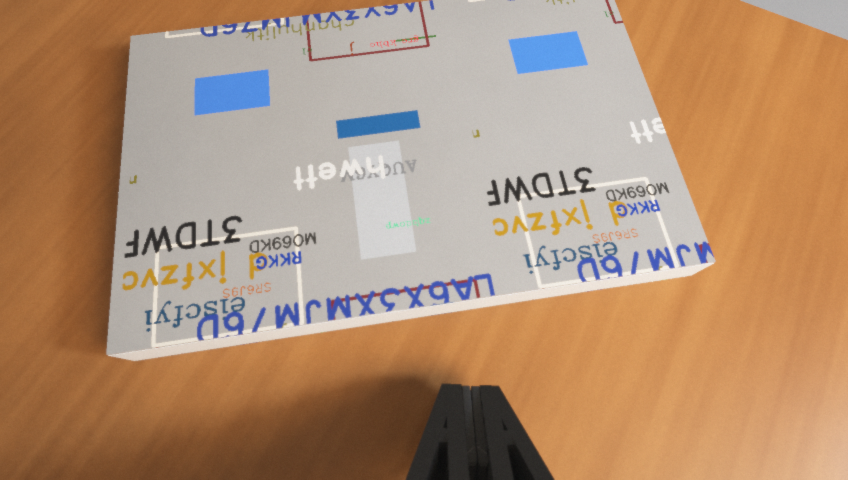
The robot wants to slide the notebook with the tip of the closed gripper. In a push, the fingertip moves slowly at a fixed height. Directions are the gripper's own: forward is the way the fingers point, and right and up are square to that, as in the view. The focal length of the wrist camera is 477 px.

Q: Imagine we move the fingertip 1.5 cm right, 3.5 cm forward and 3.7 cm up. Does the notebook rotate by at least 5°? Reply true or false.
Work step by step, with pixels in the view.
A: The push goes from (468, 406) to (524, 203).
In the view, it goes mostly up.
The center of mass is at (396, 150).
The push's line passes right of the center of mass.
Pushing up, right of the center of mass, turns it counterclockwise.
Answer: true

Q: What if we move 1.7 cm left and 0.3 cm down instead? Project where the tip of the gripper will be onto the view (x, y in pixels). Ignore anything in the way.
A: (393, 412)
